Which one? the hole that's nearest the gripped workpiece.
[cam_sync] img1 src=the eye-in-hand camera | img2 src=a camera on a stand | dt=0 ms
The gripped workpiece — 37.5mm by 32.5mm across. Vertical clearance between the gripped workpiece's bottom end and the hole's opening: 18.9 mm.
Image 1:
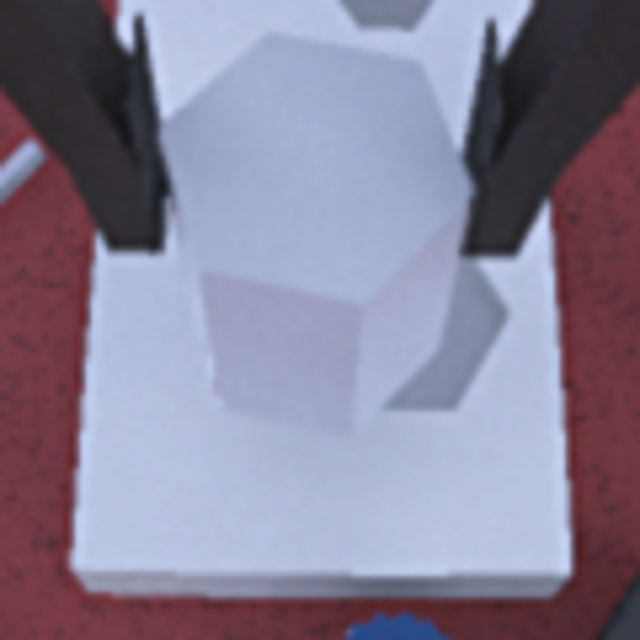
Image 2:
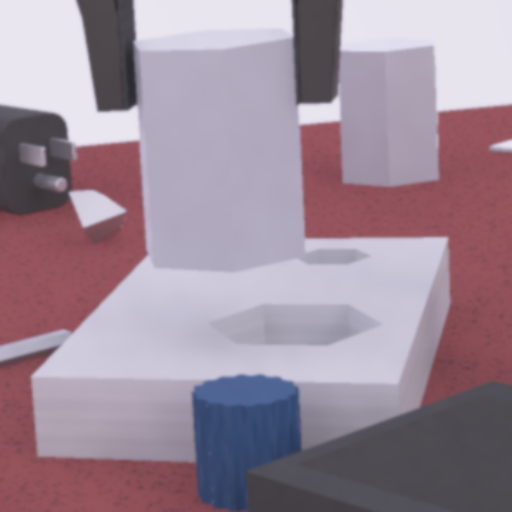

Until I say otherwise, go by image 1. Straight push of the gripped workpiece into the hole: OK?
Not yet. Roll the gripped workpiece 12.5 degrees counterclockwise, as seen from its upper end. Move the gripped workpiece 12.0 mm right and 10.8 mm farther from the camera. Then push it straight in.
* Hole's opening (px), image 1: (391, 312)
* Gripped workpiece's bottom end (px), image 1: (312, 321)
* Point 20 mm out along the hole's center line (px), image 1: (399, 258)
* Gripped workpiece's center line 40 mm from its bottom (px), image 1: (313, 190)
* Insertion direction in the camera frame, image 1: [-0.02, 0.43, 0.90]
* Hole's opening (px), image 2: (294, 323)
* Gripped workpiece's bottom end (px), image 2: (224, 252)
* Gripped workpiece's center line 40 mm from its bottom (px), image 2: (213, 72)
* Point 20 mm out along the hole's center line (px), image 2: (289, 237)
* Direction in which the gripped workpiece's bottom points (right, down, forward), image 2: [0.10, 0.97, 0.21]
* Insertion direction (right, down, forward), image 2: [0.10, 0.97, 0.21]
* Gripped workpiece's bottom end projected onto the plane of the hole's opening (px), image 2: (228, 335)
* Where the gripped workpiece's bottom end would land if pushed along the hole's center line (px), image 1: (311, 368)
